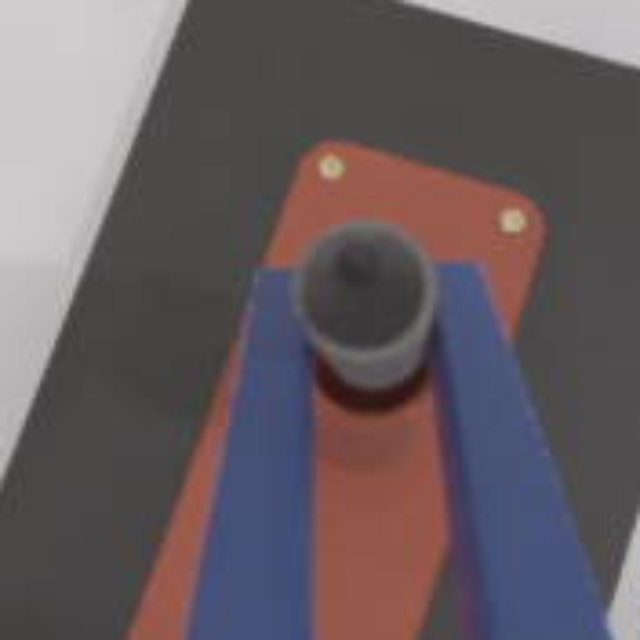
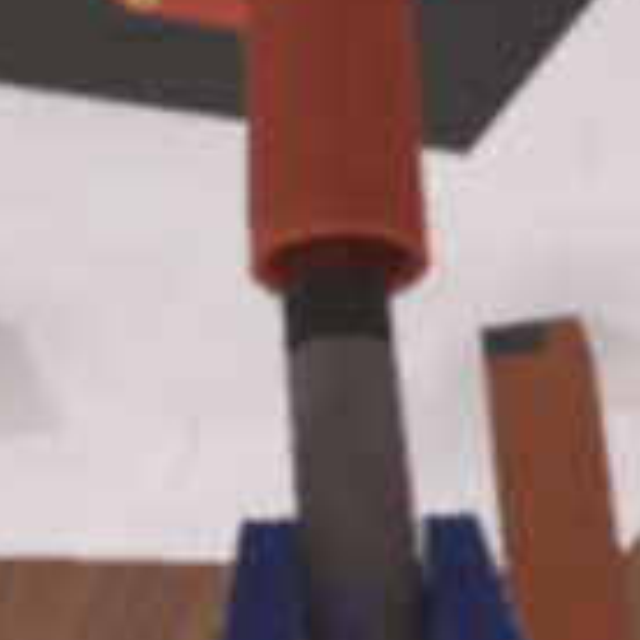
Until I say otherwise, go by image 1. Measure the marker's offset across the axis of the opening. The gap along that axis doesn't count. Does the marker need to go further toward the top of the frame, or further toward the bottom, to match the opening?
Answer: Further toward the bottom

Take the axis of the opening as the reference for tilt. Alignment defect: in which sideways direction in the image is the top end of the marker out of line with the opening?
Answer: Left

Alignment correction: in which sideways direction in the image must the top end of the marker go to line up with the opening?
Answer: Right

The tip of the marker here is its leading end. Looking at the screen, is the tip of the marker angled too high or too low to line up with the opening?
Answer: Too high

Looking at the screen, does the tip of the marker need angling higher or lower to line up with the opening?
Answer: Lower

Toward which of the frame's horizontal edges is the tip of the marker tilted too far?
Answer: Toward the top edge
